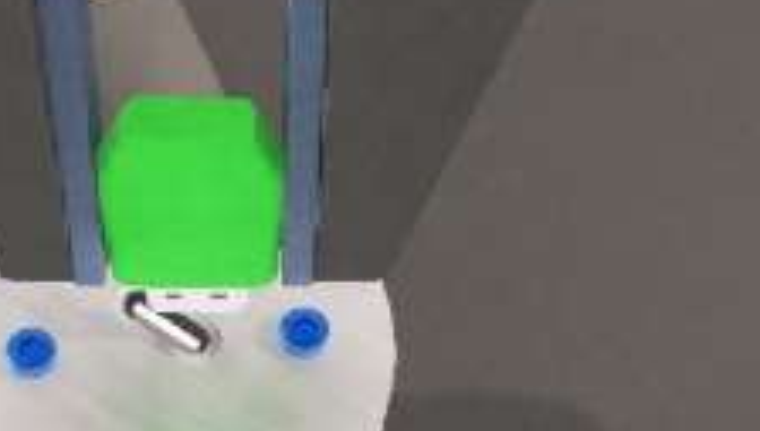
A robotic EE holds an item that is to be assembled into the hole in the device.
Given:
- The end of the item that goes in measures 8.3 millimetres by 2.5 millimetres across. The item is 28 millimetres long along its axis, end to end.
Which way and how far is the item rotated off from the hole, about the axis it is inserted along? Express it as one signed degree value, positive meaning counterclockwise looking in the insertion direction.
+35°
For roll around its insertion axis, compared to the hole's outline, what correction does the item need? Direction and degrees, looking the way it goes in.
Clockwise 35°
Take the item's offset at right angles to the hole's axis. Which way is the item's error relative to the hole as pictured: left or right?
Right
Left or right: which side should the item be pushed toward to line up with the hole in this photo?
left
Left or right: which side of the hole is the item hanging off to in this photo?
right
